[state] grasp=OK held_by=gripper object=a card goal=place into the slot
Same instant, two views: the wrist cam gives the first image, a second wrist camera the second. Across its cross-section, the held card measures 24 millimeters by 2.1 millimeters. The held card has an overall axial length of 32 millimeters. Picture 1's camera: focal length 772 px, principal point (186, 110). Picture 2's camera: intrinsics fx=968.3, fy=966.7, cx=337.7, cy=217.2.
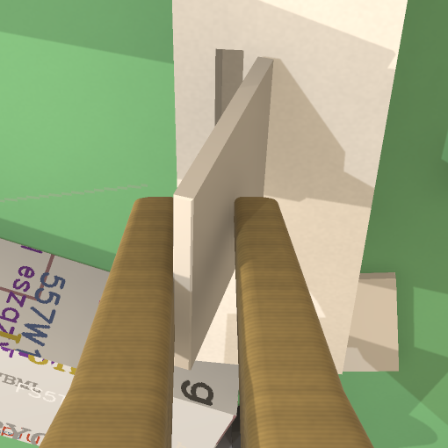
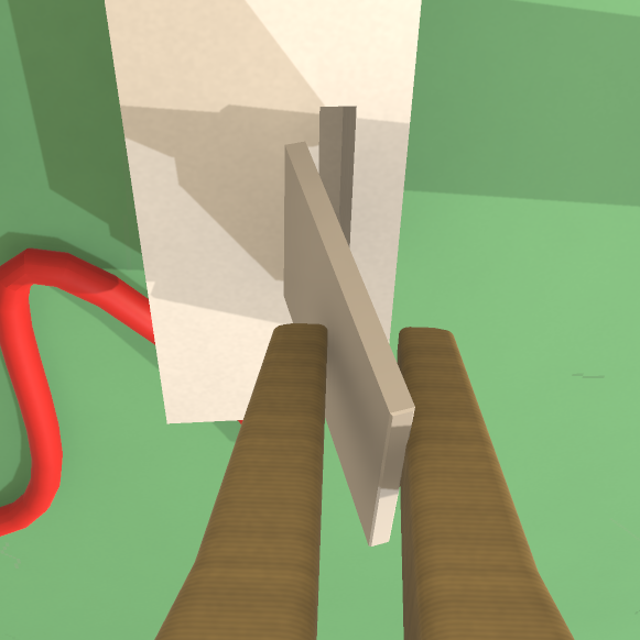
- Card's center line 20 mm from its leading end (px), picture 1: (216, 221)
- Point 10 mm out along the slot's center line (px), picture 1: (222, 172)
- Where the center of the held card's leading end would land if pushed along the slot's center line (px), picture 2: (292, 209)
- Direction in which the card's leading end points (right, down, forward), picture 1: [0.34, -0.48, 0.81]
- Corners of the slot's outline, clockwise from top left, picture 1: (215, 48), (243, 50), (238, 194), (214, 193)
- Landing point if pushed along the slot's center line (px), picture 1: (261, 124)

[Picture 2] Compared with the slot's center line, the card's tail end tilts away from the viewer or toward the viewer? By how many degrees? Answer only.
Away, 7 degrees

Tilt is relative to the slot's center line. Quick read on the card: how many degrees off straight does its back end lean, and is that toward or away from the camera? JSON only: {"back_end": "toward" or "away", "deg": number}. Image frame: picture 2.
{"back_end": "away", "deg": 7}
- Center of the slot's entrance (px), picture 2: (335, 202)
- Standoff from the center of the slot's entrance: 2 mm
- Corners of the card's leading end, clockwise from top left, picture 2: (284, 143), (304, 140), (300, 290), (283, 294)
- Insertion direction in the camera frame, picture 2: [-0.08, -0.66, 0.74]
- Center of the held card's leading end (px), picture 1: (260, 135)
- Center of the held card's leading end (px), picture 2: (293, 223)
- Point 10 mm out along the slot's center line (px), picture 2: (342, 266)
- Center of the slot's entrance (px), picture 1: (227, 126)

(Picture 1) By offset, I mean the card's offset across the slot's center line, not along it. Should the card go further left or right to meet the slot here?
left

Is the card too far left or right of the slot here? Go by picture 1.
right

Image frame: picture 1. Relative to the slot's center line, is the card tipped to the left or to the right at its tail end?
Left

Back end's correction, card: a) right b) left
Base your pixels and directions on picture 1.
a

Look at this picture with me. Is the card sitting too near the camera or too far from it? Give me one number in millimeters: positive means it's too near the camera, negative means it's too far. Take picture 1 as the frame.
+1 mm

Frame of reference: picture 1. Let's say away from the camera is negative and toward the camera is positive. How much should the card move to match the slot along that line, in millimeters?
-1 mm
